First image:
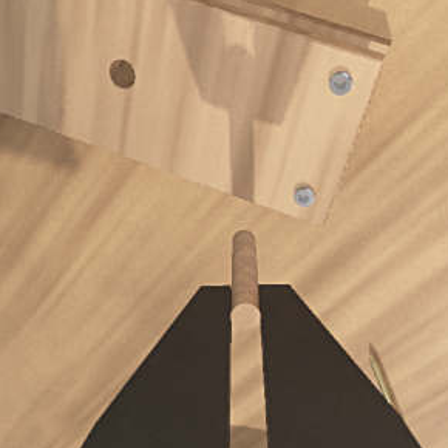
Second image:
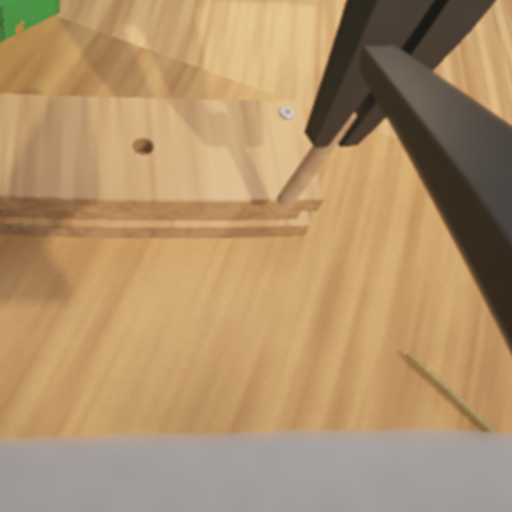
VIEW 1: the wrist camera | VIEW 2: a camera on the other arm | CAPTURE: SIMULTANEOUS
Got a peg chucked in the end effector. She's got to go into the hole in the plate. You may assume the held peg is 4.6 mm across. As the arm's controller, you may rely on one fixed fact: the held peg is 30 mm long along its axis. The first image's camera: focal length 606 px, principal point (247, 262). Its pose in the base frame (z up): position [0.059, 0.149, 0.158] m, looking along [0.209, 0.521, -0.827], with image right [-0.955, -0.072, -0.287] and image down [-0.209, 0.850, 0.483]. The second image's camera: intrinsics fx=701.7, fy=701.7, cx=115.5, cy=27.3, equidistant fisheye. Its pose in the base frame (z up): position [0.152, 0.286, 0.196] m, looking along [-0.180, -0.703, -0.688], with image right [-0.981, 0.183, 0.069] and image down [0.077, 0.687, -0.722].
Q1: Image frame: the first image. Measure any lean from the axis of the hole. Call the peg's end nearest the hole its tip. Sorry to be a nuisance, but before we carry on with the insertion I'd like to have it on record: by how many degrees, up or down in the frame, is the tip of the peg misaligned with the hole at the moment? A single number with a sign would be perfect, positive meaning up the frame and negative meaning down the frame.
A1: -5.4°
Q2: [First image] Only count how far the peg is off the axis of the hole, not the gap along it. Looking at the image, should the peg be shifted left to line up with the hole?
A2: Yes
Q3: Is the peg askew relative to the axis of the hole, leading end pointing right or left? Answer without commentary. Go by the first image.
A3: Left
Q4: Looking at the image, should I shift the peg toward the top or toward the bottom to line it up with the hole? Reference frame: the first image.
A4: Shift it toward the top of the image.
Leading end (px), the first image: (243, 240)
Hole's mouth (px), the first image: (121, 74)
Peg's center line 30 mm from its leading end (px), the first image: (245, 316)
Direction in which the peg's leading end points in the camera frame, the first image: [-0.01, -0.42, 0.91]
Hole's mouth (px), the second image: (142, 145)
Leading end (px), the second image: (284, 201)
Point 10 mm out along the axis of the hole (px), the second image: (146, 122)
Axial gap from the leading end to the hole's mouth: 6.9 mm
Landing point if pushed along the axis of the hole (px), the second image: (277, 215)
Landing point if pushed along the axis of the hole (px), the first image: (253, 225)
